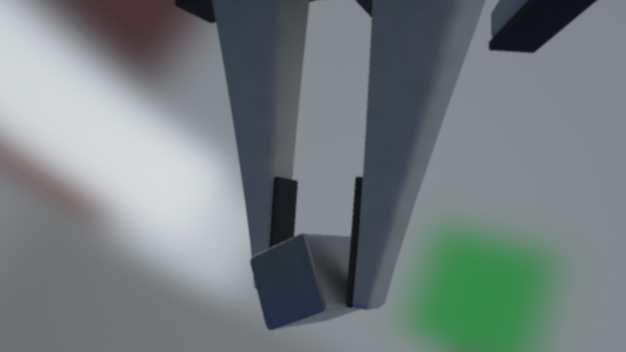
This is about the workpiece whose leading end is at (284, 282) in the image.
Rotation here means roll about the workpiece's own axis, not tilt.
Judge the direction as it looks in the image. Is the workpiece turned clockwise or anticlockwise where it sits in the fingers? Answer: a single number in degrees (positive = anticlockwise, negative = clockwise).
+24
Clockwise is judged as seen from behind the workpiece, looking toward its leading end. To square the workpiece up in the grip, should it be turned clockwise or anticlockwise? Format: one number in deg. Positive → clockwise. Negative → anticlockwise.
-24
